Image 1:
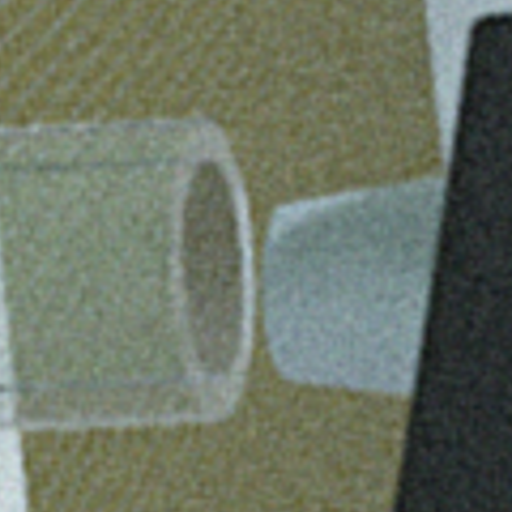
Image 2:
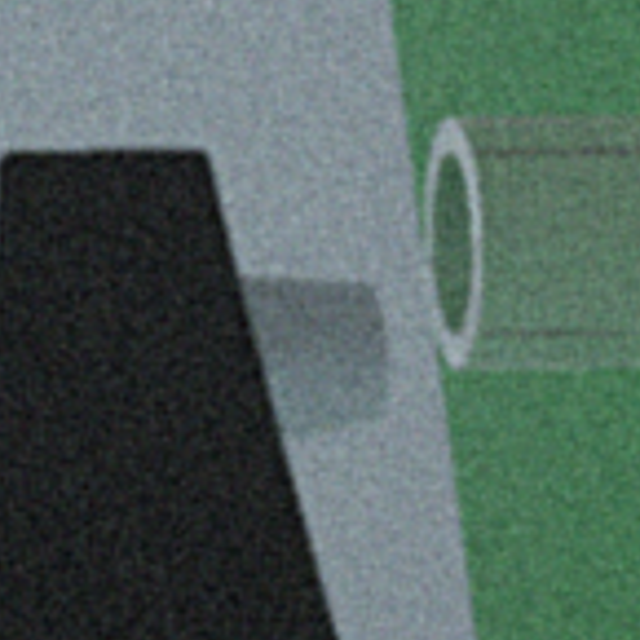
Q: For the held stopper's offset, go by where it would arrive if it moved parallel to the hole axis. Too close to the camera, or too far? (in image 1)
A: Too close.
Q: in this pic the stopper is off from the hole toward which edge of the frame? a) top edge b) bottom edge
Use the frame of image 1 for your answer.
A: b
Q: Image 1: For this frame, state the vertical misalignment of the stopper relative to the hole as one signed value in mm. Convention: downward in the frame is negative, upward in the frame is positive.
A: -1.8 mm
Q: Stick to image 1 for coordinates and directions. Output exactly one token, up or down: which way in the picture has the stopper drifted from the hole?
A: down
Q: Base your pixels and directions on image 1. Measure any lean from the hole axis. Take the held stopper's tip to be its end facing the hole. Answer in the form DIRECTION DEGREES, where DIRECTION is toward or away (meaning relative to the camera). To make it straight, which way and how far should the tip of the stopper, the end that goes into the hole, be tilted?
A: toward 3
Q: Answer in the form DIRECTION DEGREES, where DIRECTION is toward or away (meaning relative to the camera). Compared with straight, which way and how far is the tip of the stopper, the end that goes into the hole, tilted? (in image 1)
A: away 3
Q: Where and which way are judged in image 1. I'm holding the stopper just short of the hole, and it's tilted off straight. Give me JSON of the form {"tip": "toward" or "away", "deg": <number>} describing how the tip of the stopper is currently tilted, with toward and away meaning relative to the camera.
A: {"tip": "away", "deg": 3}
